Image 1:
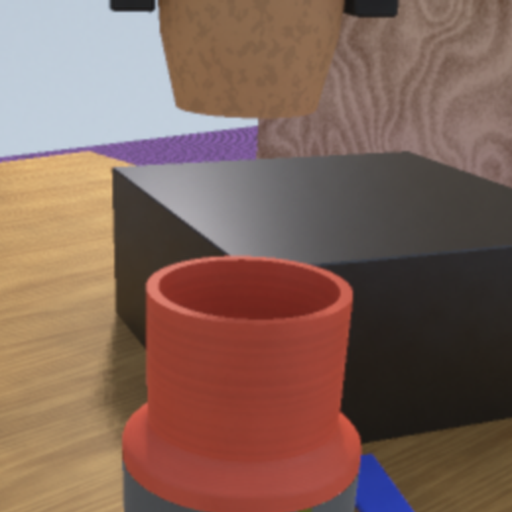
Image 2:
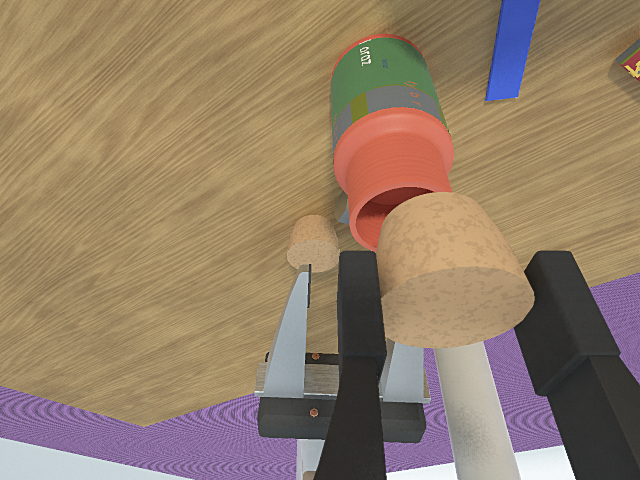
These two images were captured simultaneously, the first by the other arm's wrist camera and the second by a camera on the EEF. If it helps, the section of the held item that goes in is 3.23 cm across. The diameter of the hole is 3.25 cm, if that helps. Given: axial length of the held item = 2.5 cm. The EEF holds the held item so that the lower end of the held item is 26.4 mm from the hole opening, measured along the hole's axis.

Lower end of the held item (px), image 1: (245, 107)
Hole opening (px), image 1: (249, 286)
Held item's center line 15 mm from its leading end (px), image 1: (249, 18)
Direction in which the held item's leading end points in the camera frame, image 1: [-0.02, 0.86, 0.50]
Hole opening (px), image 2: (402, 221)
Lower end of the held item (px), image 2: (431, 229)
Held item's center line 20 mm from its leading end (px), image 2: (447, 295)
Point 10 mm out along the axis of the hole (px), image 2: (406, 244)
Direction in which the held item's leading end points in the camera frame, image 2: [0.00, -0.76, 0.65]
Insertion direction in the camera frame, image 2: [0.00, -0.76, 0.65]
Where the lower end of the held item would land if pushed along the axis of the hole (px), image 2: (416, 163)
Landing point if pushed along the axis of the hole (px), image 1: (239, 245)
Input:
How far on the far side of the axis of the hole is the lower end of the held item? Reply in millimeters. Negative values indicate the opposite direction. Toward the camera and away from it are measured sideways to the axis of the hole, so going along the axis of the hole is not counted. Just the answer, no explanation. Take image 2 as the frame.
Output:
-24
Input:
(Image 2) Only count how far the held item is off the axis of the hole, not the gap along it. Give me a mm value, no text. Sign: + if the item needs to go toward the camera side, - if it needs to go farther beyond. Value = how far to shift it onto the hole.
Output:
-24
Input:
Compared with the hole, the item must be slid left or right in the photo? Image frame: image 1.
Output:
Right
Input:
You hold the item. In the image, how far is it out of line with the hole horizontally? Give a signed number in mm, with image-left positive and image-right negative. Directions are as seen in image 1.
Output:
+2 mm
